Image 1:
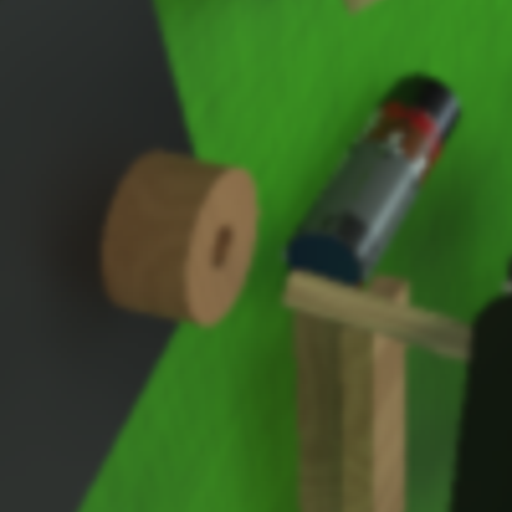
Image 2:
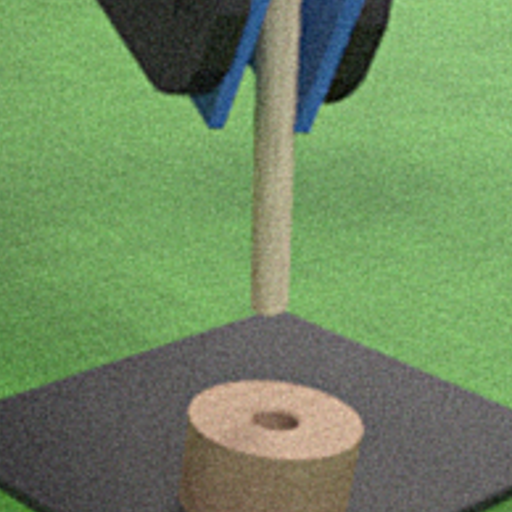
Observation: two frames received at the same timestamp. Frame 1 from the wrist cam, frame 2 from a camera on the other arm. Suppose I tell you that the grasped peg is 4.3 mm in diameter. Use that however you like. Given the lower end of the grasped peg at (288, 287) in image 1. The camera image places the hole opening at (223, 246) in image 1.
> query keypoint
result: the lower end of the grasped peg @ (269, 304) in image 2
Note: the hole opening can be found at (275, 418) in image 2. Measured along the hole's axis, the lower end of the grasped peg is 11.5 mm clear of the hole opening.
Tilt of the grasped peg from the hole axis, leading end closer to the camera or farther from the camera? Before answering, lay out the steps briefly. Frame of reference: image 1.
If it were straight, the grasped peg would be seen about 70° from end-on
It's seen about 85° from end-on
Its rear end leans 85 - 70 = 15° farther from the camera, so its leading end points closer to the camera
=> Closer

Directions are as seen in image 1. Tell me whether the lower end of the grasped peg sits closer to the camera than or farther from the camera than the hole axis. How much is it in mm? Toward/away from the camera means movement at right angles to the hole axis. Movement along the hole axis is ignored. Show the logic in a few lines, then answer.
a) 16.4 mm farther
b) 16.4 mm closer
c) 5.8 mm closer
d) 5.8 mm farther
Image 1: leading end at (288, 287), hole at (223, 246)
Image 2: leading end at (269, 304), hole at (275, 418)
Let g be the gap along the axis, d the offset away from image 1's camera, and s the offset downward in image 1
s ≈ 3.1 mm
In image 1 it looks 8.4 mm out along the axis: 0.93 g + 0.38 d = 8.4
In image 2 it looks 12.9 mm out along the axis: 0.9 g - 0.44 d + 0.02 s = 12.9
Solving: g = 11.4 mm, d = -5.8 mm
=> c
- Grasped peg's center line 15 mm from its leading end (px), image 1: (410, 325)
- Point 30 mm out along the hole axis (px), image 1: (454, 297)
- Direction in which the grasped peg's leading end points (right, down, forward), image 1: [-0.95, -0.30, -0.02]
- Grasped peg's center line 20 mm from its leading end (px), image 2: (273, 148)
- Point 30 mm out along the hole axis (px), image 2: (317, 163)
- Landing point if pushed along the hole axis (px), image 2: (255, 393)
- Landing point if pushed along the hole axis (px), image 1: (199, 267)
